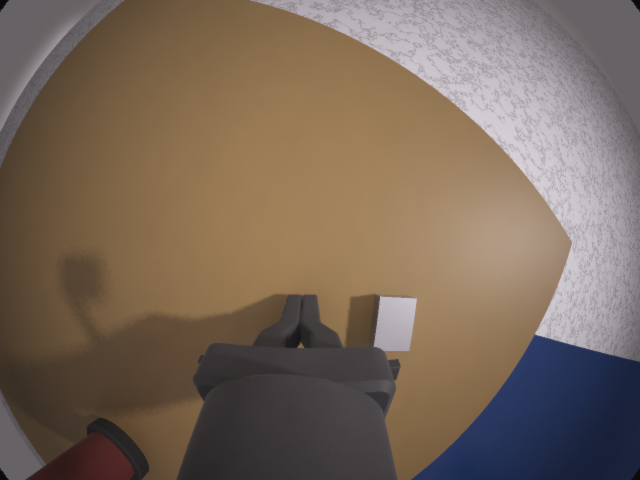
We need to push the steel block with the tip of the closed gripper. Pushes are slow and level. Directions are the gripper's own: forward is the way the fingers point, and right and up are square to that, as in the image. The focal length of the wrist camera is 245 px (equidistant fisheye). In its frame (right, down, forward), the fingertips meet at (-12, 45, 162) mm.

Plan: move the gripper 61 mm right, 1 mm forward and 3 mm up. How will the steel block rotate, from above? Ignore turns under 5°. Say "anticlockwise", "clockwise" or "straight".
clockwise
